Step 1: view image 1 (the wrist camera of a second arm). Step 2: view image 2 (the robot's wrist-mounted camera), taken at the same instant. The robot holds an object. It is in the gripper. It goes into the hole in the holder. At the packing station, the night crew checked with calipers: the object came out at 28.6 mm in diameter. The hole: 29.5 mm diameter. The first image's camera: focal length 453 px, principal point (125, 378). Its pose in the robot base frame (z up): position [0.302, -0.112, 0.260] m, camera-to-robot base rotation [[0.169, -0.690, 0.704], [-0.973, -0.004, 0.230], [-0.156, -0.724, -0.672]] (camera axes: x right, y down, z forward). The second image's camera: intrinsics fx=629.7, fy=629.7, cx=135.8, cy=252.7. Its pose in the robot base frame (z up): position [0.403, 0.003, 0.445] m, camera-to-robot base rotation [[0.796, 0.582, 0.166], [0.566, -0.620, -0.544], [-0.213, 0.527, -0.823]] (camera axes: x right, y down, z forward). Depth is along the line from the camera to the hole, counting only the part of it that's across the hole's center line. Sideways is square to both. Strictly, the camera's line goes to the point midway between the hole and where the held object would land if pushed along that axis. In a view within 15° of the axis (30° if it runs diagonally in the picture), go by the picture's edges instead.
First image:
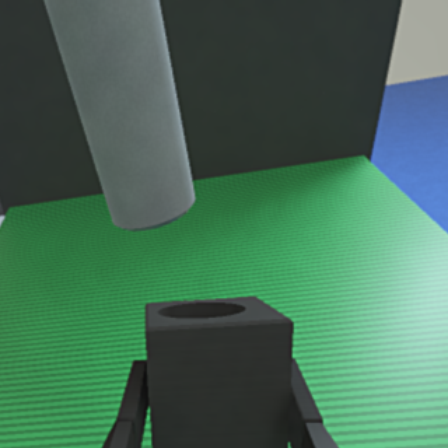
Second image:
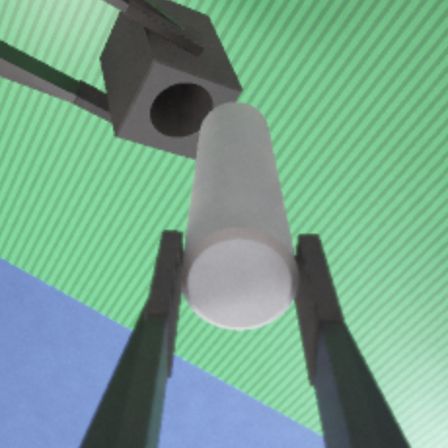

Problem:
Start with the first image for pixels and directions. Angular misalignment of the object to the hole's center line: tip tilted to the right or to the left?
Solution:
Right
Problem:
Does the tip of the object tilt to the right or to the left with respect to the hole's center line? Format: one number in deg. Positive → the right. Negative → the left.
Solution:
9.9
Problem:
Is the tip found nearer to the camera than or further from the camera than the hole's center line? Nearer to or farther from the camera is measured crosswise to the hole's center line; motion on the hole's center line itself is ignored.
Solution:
Further
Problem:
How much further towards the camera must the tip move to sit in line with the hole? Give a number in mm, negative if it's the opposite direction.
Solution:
10.0
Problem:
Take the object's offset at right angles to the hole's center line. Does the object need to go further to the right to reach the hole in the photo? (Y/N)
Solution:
Y
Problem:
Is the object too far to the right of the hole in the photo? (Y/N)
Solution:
N
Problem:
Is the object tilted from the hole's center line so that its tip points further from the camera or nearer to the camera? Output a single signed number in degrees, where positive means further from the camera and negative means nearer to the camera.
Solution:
22.9
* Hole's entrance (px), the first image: (200, 309)
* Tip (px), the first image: (154, 213)
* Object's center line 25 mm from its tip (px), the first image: (135, 135)
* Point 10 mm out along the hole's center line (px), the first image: (200, 279)
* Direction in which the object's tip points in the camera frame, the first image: [0.27, 0.73, 0.63]
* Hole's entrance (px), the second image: (181, 110)
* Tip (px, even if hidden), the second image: (234, 134)
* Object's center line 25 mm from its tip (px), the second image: (234, 153)
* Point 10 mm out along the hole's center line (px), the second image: (185, 123)
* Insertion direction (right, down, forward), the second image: [-0.14, -0.72, 0.68]
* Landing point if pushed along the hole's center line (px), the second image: (216, 92)
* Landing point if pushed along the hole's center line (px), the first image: (158, 306)
